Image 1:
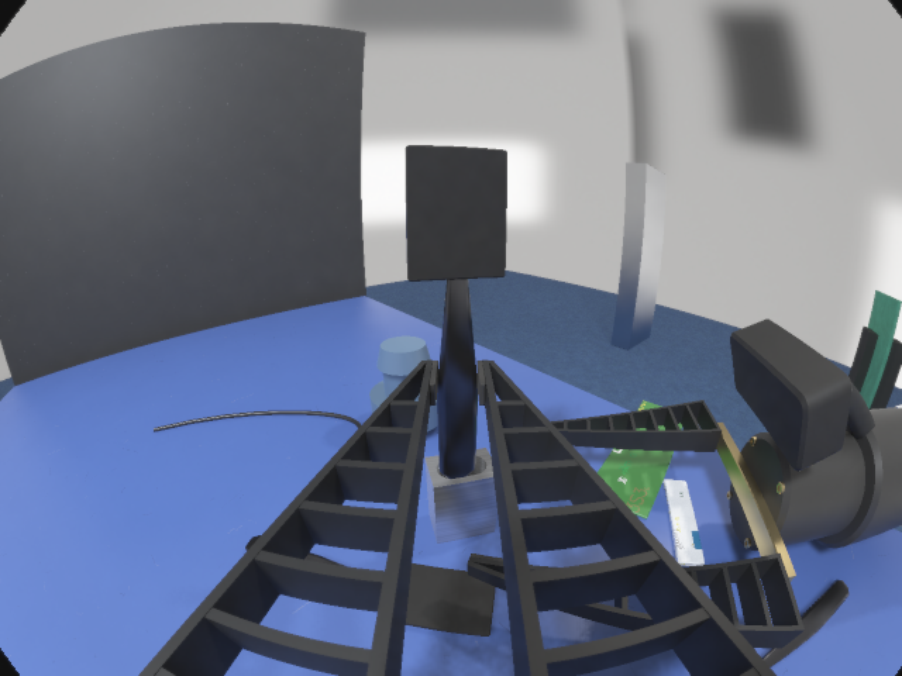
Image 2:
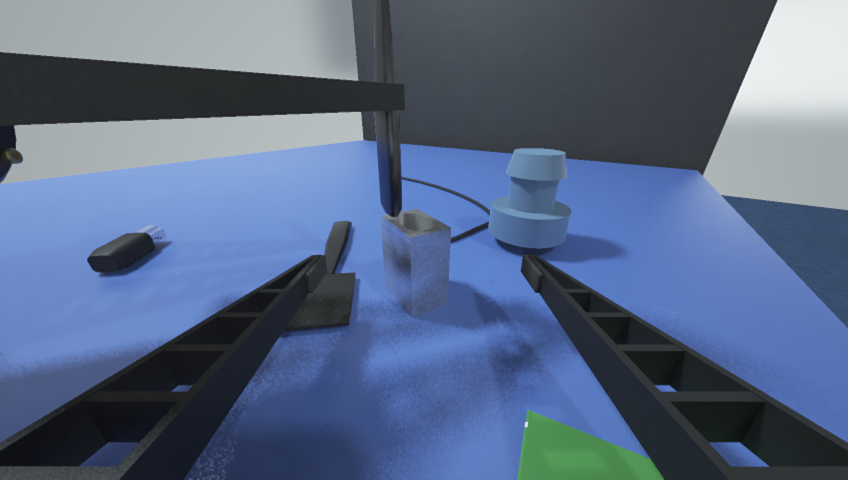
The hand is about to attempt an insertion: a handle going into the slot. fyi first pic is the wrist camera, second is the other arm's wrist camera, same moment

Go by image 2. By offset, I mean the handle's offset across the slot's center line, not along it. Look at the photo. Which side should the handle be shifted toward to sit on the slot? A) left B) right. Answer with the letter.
B
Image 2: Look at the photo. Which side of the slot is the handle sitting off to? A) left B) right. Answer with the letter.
A
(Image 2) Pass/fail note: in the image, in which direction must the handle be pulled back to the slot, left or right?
Right
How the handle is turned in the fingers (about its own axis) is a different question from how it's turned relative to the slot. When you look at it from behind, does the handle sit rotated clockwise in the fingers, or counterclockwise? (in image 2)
counterclockwise
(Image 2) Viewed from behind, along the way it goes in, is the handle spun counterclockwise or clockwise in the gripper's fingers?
counterclockwise
